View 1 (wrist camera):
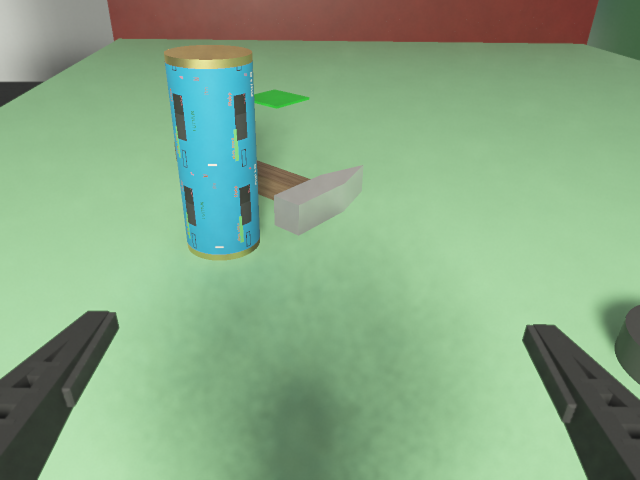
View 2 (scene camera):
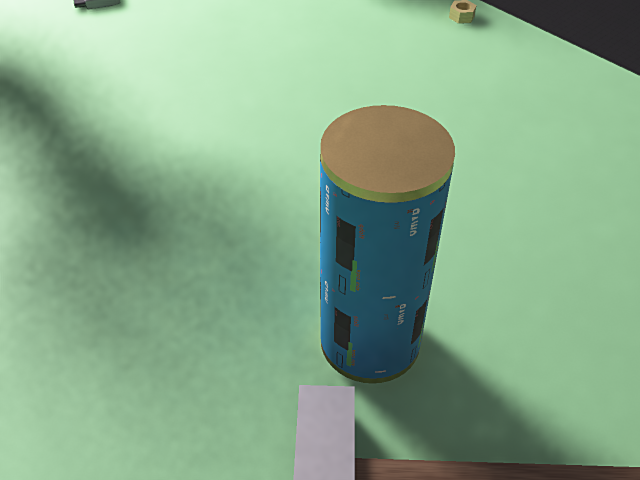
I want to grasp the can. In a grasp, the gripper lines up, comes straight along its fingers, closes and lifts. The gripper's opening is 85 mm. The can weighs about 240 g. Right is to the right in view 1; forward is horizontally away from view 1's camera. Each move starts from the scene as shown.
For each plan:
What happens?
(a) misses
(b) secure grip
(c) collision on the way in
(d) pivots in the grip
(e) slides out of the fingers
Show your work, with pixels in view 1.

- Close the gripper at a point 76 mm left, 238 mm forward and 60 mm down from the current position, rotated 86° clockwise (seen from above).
Open fingertips: (213, 146) and (196, 193)
Their height above the table: 60 mm
Way in: clear.
The fingers overlap it by 19 mm from their tips.
Width at the pads: 49 mm
Once gripped, the pads press on it about 15° from head-on.
Weight: about 240 g
Center of mass: (217, 156)
The pads can hold that.
Answer: b

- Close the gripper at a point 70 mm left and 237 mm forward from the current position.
Open fingertips: (138, 74) and (276, 78)
Their height above the table: 120 mm
Way in: clear.
The fingers overlap it by 22 mm from their tips.
Width at the pads: 51 mm
Once gripped, the pads press on it about 10° from head-on.
Weight: about 240 g
Center of mass: (217, 156)
The pads can hold that.
Answer: b

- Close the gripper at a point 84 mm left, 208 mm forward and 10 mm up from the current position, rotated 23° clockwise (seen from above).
Open fingertips: (111, 61) and (235, 76)
Their height above the table: 130 mm
Way in: clear.
Between the pads: nothing. They close 10 mm short of it.
Answer: a

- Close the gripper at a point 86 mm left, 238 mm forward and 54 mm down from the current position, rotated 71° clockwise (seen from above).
Open fingertips: (185, 138) and (196, 182)
Their height above the table: 66 mm
Way in: clear.
The fingers overlap it by 9 mm from their tips.
They meet a corner or a slope.
That's too steep for friction to hold.
Answer: e
